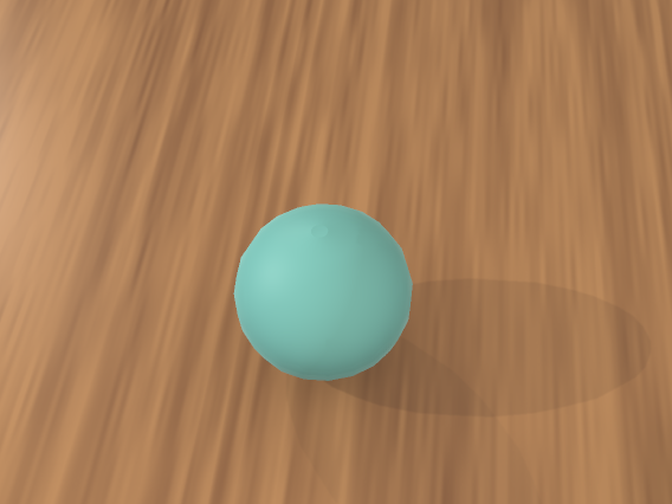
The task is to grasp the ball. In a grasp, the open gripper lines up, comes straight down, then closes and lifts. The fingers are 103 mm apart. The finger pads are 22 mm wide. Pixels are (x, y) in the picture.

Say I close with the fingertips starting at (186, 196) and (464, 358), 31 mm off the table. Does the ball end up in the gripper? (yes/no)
yes
